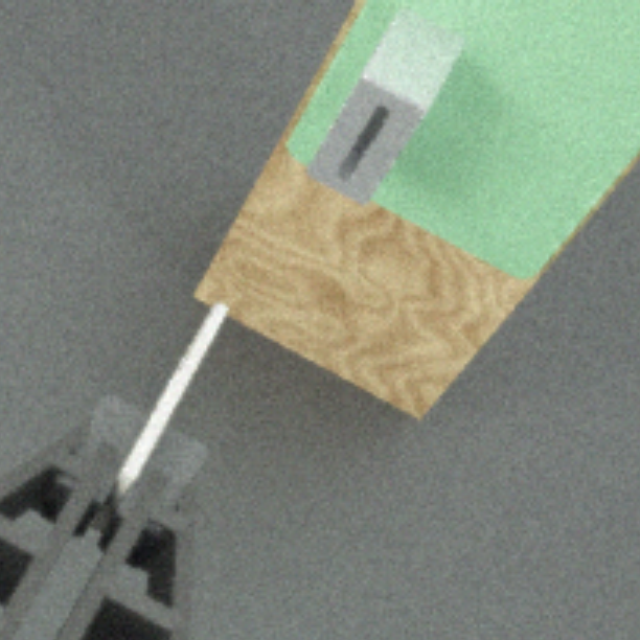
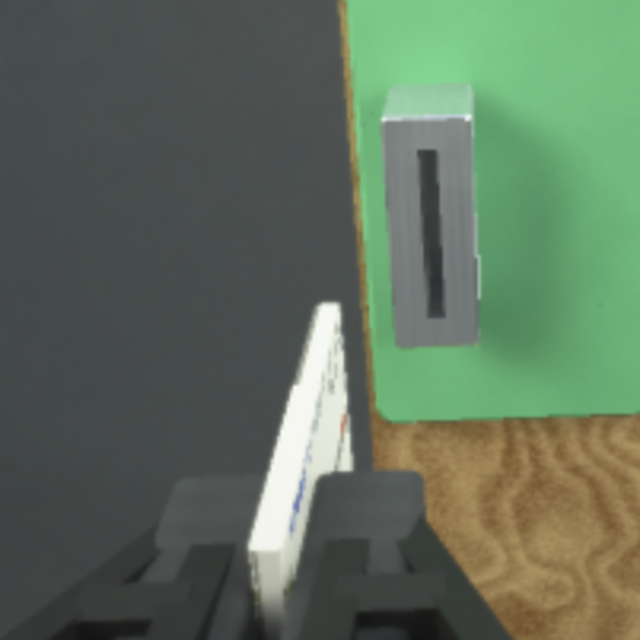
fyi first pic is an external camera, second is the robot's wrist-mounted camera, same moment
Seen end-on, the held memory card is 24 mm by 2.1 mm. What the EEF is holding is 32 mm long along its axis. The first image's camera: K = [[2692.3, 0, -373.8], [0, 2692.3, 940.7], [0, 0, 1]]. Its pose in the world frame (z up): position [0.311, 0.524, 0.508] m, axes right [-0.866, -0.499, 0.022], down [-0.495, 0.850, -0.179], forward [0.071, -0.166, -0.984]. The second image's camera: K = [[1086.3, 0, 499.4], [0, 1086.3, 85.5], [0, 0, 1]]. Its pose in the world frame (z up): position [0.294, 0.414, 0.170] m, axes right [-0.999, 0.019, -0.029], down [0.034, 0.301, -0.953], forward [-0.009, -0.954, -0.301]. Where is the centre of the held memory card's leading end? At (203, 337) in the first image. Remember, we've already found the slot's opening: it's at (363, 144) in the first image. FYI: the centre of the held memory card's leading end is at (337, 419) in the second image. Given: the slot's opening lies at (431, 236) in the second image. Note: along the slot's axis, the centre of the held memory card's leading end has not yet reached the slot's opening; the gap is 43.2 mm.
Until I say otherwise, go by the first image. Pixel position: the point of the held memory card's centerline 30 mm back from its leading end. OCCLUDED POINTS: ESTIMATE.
(117, 493)

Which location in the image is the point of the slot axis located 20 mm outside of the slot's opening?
(306, 244)

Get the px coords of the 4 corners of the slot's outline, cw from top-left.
(378, 103), (392, 111), (348, 182), (335, 175)

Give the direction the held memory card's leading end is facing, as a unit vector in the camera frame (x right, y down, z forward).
[0.49, -0.85, 0.19]

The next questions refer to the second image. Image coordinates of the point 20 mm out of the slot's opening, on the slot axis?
(424, 312)

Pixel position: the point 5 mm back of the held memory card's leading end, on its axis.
(331, 452)

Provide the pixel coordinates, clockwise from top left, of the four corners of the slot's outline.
(417, 150), (436, 149), (445, 318), (426, 319)

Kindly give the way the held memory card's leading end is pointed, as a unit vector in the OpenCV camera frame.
[-0.03, -0.28, 0.96]

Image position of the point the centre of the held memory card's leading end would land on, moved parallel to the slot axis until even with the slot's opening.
(378, 223)

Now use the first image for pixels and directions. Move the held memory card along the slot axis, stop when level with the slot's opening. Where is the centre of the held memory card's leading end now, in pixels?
(328, 117)

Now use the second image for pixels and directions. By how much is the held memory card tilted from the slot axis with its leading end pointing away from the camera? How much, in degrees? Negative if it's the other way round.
1

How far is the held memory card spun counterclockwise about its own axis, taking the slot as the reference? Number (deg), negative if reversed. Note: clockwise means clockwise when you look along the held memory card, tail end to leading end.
0

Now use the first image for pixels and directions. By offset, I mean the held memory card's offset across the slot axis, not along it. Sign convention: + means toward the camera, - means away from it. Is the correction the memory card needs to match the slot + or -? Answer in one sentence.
The correction is -.
